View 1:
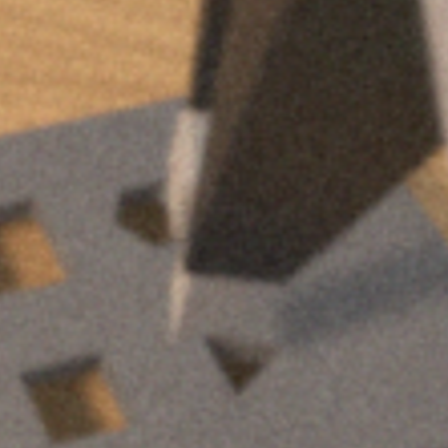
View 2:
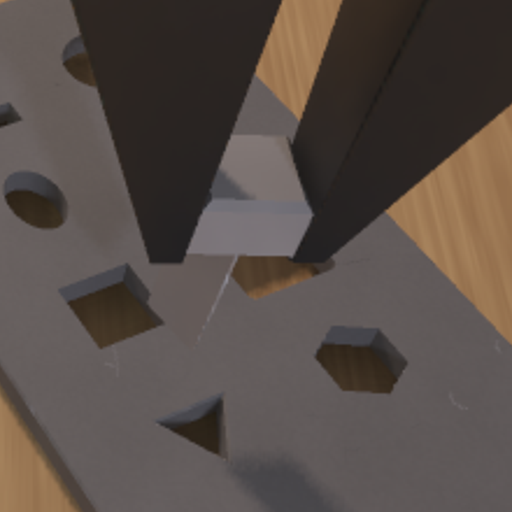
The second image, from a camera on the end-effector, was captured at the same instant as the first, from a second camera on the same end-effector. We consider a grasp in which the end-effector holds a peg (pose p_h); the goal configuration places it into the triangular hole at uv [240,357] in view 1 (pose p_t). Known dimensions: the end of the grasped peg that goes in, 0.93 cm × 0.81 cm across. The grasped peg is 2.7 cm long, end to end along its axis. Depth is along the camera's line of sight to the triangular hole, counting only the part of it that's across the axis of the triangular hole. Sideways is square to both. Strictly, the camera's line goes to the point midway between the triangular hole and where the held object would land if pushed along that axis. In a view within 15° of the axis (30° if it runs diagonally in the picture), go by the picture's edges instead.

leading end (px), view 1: (193, 316)
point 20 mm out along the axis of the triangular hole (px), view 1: (282, 259)
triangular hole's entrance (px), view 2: (203, 424)
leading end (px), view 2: (185, 320)
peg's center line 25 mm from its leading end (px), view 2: (243, 182)
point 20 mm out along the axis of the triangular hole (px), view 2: (240, 335)
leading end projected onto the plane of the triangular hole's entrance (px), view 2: (166, 372)
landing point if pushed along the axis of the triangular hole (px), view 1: (173, 372)
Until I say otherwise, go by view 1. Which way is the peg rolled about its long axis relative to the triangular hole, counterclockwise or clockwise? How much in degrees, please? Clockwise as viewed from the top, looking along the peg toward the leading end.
clockwise, 24 degrees
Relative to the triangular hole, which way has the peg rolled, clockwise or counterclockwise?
clockwise
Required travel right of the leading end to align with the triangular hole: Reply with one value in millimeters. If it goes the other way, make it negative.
+7.1
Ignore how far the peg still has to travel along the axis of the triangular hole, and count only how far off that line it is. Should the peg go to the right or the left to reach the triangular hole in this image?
The right
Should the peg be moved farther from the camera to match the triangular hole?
Yes
